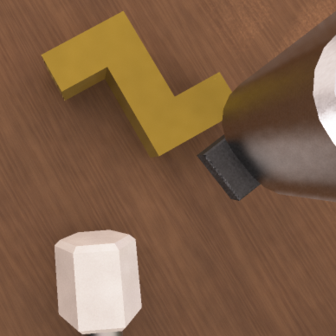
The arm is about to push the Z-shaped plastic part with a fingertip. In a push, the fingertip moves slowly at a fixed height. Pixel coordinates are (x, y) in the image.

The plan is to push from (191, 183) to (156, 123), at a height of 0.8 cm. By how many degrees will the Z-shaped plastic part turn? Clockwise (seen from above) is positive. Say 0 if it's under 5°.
0

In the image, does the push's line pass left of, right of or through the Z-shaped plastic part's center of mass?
Through it

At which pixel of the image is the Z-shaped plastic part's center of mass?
(137, 87)

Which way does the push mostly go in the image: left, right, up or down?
up
